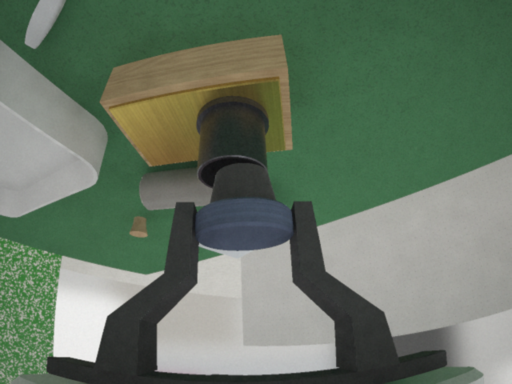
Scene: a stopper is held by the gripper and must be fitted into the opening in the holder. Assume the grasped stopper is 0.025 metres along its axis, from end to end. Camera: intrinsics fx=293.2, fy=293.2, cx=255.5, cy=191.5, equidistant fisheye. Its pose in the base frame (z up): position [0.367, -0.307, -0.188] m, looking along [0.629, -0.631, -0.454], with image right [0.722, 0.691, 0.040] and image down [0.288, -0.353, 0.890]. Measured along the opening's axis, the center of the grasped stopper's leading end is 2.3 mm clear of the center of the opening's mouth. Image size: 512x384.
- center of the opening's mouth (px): [232, 176]
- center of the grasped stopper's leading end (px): [242, 176]
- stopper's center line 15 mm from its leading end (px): [243, 213]
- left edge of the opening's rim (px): [200, 176]
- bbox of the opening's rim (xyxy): [200, 158, 264, 190]
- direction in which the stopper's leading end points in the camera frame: [-0.06, -0.91, 0.42]
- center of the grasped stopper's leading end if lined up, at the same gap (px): [232, 181]
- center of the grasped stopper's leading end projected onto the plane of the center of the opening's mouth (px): [241, 170]
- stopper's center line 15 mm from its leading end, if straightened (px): [242, 213]
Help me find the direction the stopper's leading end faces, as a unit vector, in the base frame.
[-0.04, 0.02, -1.00]
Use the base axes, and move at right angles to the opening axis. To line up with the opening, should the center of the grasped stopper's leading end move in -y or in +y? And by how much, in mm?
-y, 5 mm
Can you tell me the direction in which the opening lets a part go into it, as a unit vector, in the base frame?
[0.00, 0.00, -1.00]
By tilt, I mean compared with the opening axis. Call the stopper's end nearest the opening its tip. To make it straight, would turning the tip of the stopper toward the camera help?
No
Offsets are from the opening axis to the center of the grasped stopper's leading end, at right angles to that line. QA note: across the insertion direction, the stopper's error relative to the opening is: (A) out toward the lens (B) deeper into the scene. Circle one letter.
A
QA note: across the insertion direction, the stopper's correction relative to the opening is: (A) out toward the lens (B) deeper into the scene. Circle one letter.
B
